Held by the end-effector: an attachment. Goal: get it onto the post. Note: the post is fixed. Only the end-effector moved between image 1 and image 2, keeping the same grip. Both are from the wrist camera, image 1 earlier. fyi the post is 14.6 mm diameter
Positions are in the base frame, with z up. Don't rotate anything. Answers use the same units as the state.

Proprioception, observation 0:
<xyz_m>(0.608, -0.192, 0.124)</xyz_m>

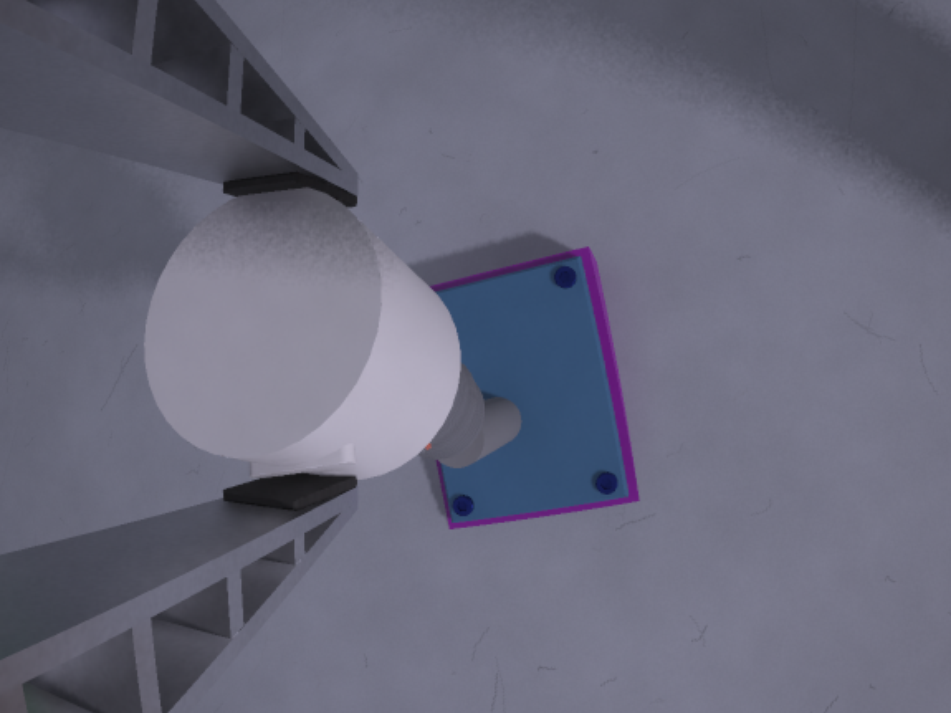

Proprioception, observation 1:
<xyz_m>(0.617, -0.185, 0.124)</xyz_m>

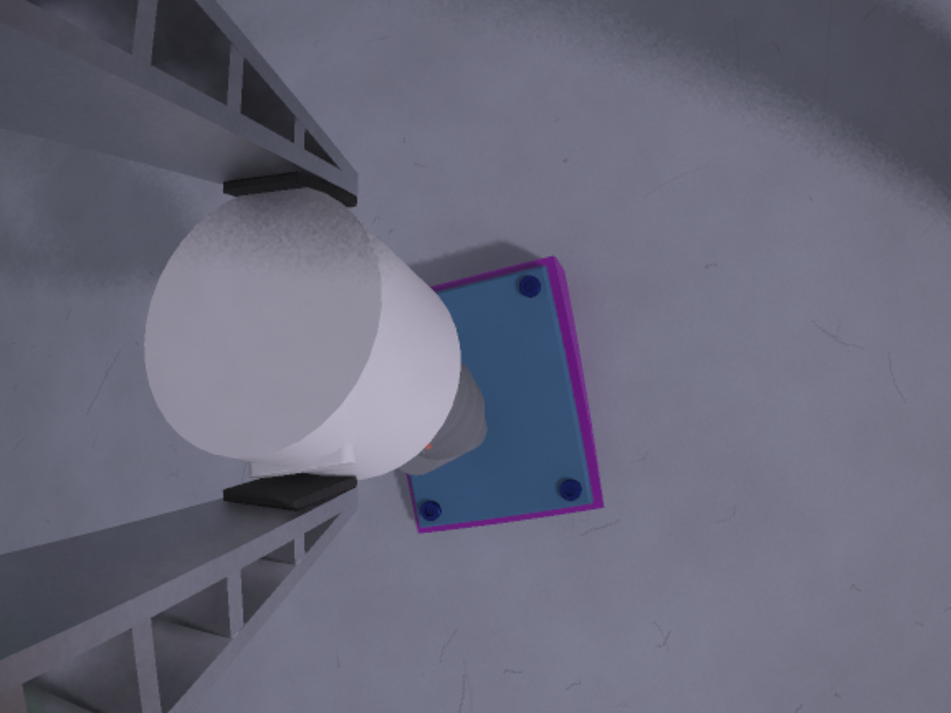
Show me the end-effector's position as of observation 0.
(0.608, -0.192, 0.124)
